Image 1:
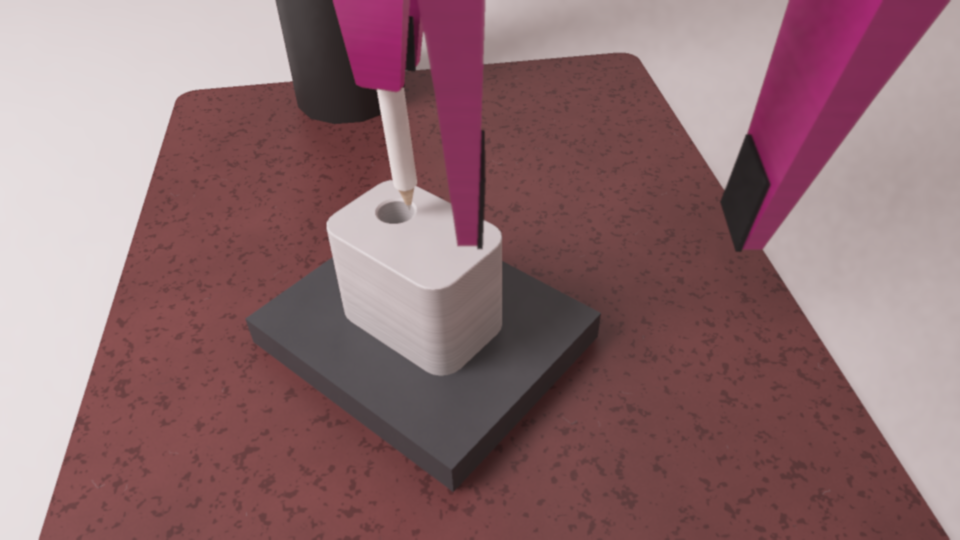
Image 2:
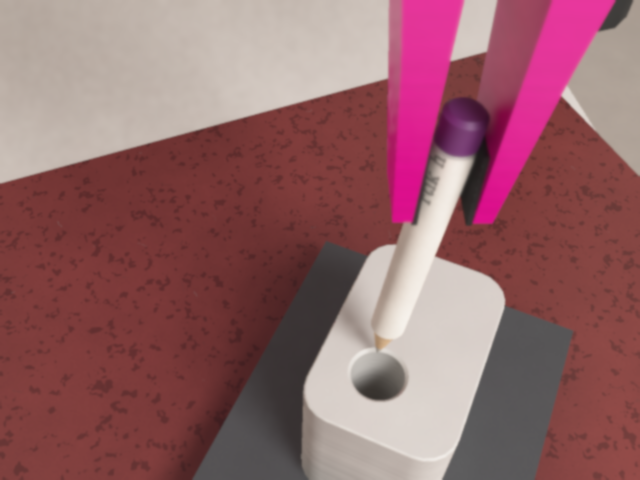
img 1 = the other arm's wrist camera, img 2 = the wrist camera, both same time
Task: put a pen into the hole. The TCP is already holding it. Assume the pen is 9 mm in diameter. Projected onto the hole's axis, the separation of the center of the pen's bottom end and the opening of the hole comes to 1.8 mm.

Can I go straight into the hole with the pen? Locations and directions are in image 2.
Not yet. Tilt the pen's back end 5° to the left, pivoting on its leading end. Shift the pen 0.006 m nearer to the camera. Then guide it straight in.

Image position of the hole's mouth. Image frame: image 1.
[395, 210]

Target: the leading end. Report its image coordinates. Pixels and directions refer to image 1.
[409, 209]

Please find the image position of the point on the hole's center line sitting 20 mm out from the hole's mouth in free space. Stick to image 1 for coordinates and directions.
[390, 170]

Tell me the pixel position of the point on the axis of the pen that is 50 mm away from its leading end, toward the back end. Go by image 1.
[393, 105]

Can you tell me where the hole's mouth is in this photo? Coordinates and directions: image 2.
[378, 374]

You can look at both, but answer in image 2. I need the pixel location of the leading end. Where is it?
[377, 351]

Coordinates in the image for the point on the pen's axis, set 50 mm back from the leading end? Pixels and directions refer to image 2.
[419, 240]

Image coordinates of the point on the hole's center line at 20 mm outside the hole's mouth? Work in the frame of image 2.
[385, 336]

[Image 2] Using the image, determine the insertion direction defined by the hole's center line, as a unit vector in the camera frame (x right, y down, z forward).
[-0.02, 0.62, 0.79]

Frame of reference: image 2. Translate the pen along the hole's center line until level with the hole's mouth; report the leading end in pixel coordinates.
[377, 354]

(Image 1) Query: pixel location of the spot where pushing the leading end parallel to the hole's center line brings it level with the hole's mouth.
[410, 213]

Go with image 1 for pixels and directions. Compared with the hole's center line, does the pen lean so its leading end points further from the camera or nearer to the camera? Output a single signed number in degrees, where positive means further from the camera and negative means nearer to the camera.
5

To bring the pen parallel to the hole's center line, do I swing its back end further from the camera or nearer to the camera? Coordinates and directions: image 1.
Further

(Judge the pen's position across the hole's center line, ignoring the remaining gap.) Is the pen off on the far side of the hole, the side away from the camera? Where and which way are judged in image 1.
No
